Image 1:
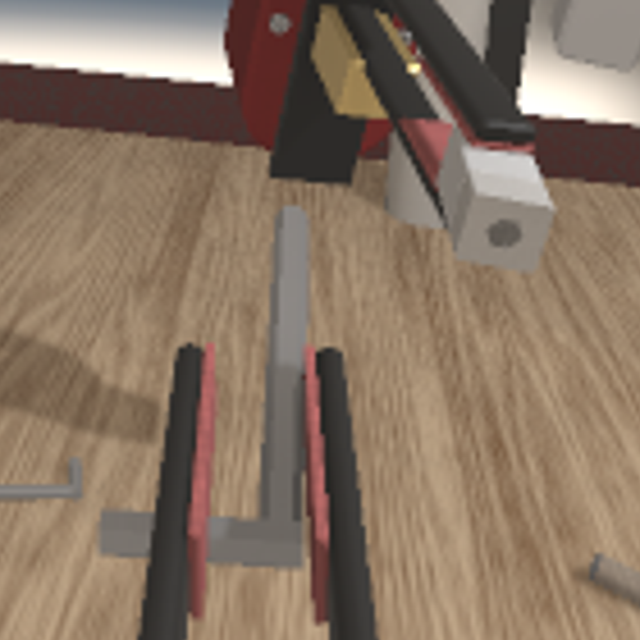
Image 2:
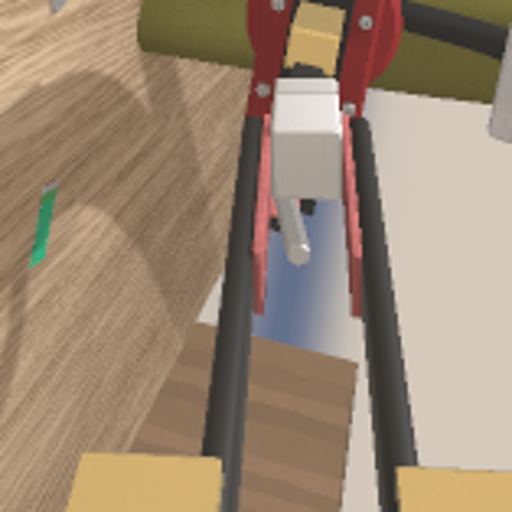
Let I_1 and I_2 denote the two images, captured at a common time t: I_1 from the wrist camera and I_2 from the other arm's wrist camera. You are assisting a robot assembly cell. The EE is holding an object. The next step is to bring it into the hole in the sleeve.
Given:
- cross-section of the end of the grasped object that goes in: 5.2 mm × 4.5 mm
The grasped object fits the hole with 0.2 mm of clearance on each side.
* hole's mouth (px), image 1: [504, 233]
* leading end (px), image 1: [291, 217]
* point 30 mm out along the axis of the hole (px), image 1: [545, 357]
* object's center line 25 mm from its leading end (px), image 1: [287, 336]
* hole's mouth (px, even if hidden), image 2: [306, 109]
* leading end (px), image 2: [299, 255]
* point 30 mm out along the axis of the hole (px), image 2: [305, 59]
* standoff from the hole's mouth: 0.0040 m
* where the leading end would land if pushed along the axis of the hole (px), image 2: [299, 266]
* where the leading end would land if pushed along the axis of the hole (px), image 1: [291, 203]
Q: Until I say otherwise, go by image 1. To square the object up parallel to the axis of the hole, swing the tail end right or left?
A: right
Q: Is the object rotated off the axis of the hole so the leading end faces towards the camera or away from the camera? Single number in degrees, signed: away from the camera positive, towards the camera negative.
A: -8
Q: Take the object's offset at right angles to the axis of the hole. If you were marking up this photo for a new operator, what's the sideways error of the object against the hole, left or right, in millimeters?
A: Left, 31.0 mm
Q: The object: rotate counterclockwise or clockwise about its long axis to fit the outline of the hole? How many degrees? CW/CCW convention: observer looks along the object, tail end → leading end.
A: Can't tell exactly from this view: probably between 21 degrees clockwise and 9 degrees counterclockwise. A closer look or another angle would help.
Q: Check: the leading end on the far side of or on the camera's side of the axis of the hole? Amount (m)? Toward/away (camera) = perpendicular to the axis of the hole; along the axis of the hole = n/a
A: camera's side, 0.0108 m
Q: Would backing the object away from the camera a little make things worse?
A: No
